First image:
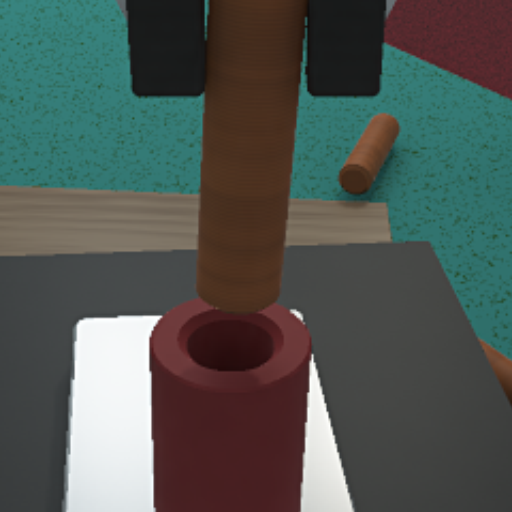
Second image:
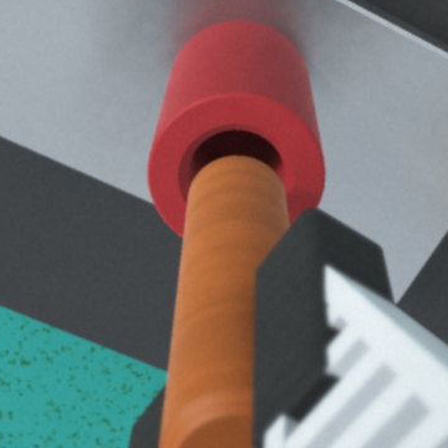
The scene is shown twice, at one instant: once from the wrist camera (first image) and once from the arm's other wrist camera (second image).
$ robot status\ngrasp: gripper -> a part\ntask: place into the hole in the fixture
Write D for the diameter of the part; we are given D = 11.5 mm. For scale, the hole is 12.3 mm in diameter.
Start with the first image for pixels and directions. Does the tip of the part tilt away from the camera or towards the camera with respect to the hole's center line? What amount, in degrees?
0 degrees
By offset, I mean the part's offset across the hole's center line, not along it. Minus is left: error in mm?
0.8 mm
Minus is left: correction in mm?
-0.8 mm
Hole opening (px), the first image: (230, 338)
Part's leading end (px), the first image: (237, 295)
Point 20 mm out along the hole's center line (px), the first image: (233, 212)
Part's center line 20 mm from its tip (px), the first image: (246, 163)
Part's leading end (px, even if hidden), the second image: (237, 197)
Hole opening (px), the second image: (236, 178)
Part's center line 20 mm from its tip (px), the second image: (237, 280)
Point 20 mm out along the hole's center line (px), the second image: (233, 258)
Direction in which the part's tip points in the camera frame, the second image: [-0.03, -0.44, 0.90]
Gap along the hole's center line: 6.9 mm
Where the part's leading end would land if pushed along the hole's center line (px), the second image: (237, 172)
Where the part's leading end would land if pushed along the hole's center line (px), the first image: (236, 336)
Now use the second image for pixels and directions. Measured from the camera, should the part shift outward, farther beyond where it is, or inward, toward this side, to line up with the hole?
Outward
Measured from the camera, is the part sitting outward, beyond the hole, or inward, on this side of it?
Inward
